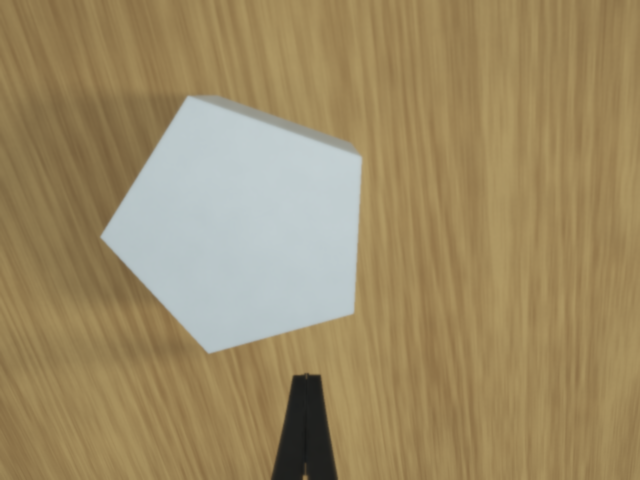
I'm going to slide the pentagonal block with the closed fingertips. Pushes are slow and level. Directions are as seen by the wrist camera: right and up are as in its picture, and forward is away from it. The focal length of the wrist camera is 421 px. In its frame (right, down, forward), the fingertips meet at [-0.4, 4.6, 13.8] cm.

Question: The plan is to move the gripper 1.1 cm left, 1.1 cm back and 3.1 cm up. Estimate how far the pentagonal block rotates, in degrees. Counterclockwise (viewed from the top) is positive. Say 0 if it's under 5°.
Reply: 0
